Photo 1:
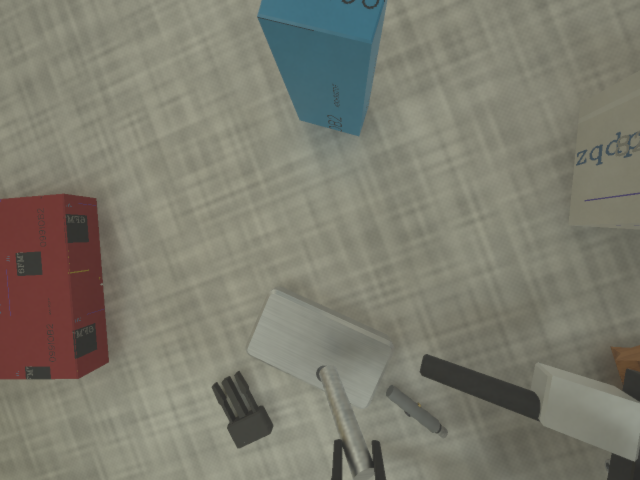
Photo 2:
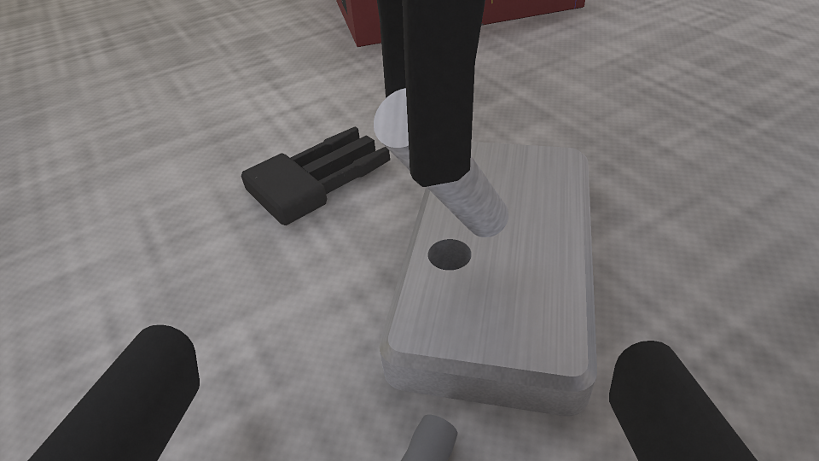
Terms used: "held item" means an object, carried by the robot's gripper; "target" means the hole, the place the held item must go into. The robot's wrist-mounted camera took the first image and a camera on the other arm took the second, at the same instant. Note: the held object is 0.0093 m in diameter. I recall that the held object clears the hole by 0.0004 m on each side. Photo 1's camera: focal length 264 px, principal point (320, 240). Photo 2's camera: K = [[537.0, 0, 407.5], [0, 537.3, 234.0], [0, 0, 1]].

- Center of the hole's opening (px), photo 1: (324, 374)
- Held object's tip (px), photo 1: (327, 371)
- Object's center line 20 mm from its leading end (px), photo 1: (341, 409)
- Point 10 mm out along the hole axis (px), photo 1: (323, 384)
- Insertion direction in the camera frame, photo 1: [0.10, -0.03, 0.99]
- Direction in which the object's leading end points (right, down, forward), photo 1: [-0.28, -0.44, 0.85]
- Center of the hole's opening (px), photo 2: (449, 254)
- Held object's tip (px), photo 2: (487, 216)
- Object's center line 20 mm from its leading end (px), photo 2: (457, 181)
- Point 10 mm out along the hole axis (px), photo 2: (448, 222)
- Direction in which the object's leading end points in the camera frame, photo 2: [0.39, 0.28, 0.87]
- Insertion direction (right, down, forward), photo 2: [0.07, 0.72, 0.69]
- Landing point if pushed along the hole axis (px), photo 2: (485, 255)
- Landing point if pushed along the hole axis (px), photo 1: (329, 360)
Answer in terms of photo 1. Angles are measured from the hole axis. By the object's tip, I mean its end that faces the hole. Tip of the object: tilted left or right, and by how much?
Left by 25°
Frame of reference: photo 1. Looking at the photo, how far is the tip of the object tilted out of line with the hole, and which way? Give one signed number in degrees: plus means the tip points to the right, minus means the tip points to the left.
-25°
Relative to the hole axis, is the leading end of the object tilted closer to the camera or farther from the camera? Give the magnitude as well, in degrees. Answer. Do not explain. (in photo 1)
23° closer
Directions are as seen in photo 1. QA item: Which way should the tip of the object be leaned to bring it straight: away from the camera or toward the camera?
The tip should be leaned 23° away from the camera.
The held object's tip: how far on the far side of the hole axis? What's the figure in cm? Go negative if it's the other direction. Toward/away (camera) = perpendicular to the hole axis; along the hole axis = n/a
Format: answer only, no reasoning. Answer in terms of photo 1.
-0.81
